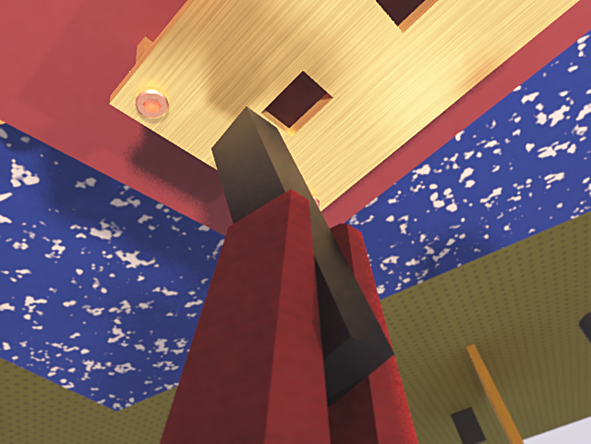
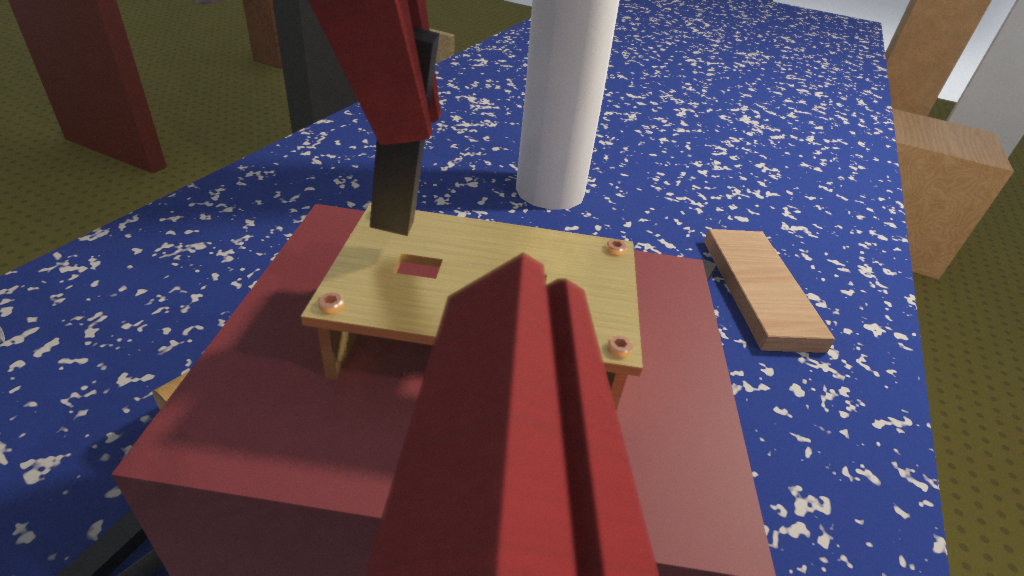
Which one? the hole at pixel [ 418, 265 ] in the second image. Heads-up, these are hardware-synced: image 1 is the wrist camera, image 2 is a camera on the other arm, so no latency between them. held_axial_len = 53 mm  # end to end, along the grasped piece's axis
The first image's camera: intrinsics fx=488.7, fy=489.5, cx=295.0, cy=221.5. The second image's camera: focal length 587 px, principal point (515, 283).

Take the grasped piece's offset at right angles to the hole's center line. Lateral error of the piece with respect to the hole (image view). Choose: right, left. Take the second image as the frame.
Left
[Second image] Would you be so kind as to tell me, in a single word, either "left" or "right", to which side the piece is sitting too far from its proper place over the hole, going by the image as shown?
left
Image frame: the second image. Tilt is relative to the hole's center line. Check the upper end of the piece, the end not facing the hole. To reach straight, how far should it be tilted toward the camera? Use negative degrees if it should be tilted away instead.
-2°
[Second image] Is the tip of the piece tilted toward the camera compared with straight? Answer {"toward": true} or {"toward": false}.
{"toward": false}
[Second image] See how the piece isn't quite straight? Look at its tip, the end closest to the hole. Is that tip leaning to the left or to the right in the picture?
Left
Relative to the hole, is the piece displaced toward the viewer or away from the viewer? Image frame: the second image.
Away from the viewer
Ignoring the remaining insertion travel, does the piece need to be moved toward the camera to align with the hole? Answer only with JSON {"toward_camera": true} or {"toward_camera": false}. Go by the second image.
{"toward_camera": true}
